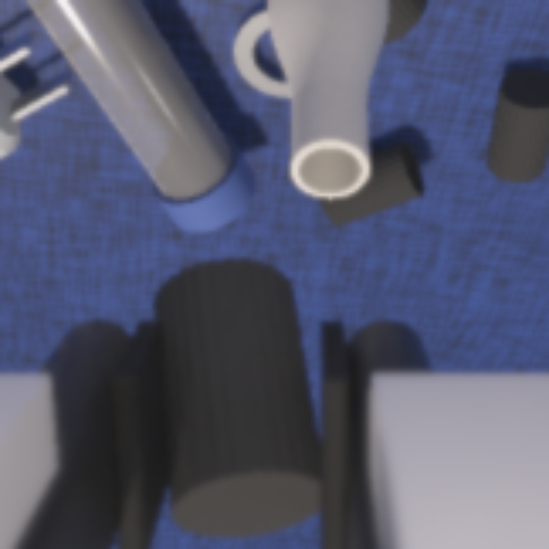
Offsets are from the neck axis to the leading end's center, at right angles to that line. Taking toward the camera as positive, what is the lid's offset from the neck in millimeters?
6 mm

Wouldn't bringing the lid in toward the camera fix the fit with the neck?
No

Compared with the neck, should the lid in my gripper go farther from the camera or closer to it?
It should go farther from the camera.

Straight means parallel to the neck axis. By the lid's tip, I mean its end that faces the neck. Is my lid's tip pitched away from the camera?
No.

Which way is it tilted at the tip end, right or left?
left

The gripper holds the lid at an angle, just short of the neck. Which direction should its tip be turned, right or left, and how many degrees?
Right, 9 degrees

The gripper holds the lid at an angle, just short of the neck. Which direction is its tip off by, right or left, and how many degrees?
Left, 9 degrees

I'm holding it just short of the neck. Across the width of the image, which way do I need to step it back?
To the right.

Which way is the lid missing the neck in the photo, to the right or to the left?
It's missing it to the left.
